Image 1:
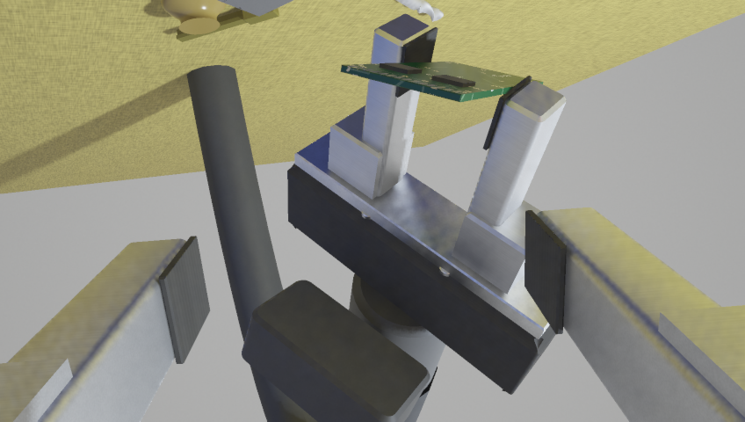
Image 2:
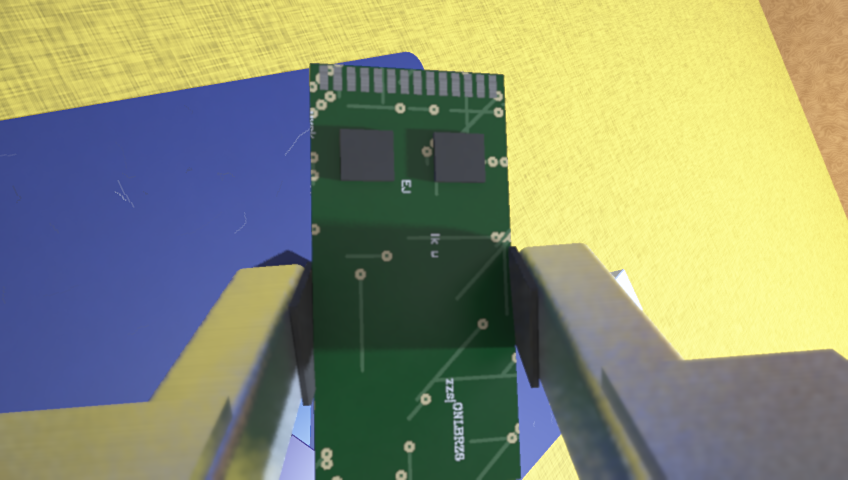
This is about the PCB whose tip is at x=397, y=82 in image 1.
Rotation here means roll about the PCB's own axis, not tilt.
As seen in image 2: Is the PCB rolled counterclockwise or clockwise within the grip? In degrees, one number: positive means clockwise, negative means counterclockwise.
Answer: 14
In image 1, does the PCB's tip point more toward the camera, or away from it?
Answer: toward
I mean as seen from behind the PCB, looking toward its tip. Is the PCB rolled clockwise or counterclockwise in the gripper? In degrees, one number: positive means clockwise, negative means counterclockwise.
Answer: 14
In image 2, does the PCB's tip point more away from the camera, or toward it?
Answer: away
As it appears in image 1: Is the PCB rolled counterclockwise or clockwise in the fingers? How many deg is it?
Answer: counterclockwise, 14 deg
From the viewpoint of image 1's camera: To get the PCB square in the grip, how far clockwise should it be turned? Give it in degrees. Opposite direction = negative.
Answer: 14
